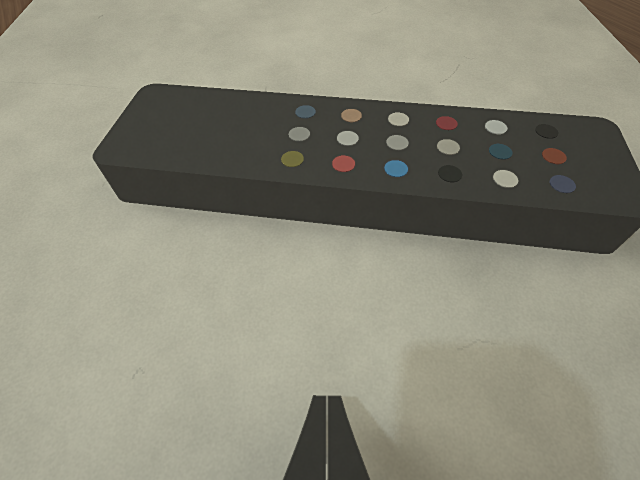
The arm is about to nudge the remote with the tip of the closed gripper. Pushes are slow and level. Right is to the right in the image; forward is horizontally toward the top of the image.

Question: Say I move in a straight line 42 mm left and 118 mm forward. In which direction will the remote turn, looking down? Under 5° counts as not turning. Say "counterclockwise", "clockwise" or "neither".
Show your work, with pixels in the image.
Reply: The push goes from (326, 409) to (217, 92).
In the image, it goes mostly up.
The center of mass is at (358, 160). Projected to the push's height, it's at (358, 155).
The push's line passes left of the center of mass.
Pushing up, left of the center of mass, turns it clockwise.
Answer: clockwise
